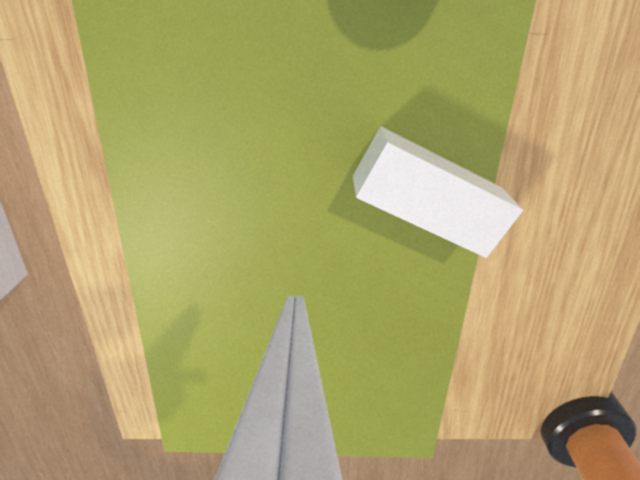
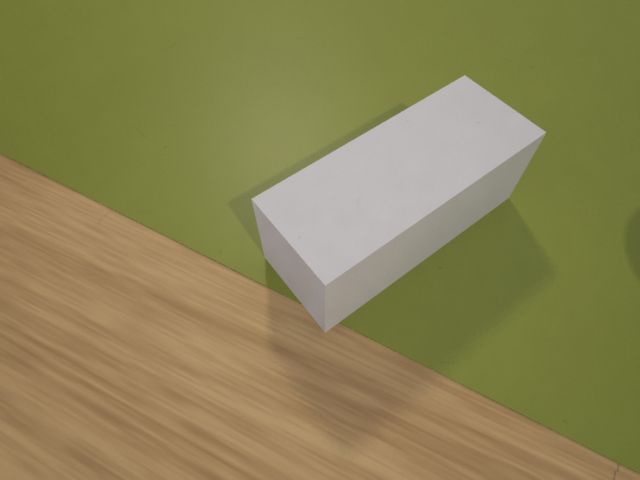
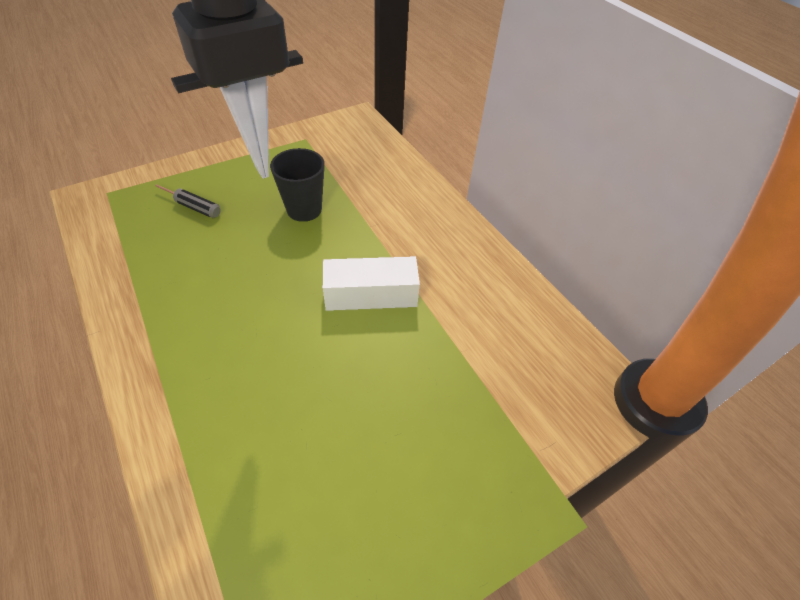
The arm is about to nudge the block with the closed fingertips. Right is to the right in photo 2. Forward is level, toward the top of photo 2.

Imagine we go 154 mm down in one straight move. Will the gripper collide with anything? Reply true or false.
false
